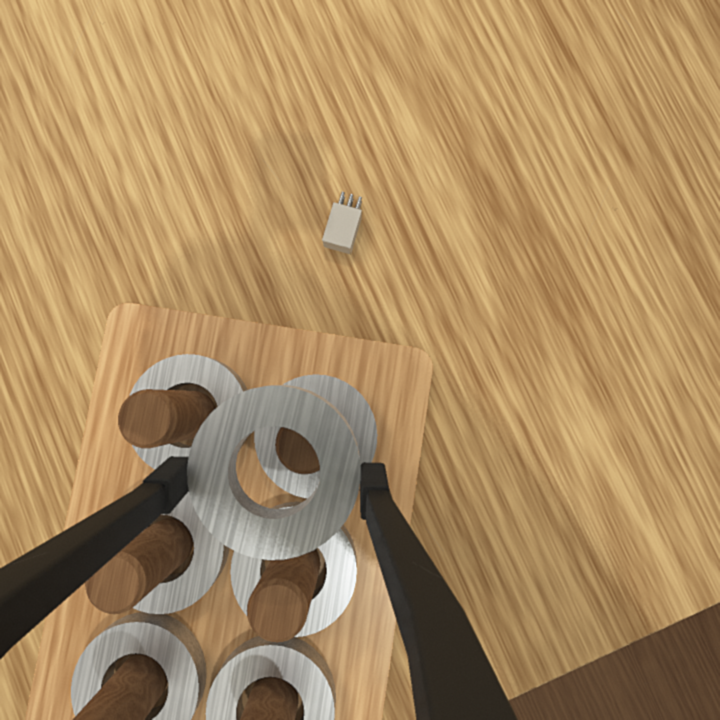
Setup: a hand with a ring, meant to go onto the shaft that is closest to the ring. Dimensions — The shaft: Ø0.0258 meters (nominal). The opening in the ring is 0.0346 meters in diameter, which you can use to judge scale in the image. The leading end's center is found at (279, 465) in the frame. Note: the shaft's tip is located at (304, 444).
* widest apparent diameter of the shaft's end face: 52 px
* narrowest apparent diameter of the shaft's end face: 50 px
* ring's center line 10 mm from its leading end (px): (275, 471)
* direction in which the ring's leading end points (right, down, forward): [-0.02, 0.02, 1.00]
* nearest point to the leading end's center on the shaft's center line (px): (300, 447)
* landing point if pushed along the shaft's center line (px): (284, 461)
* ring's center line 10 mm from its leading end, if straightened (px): (274, 469)

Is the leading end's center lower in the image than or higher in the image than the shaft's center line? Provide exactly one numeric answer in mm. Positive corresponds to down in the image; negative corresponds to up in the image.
7

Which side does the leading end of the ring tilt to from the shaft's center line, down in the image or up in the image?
up
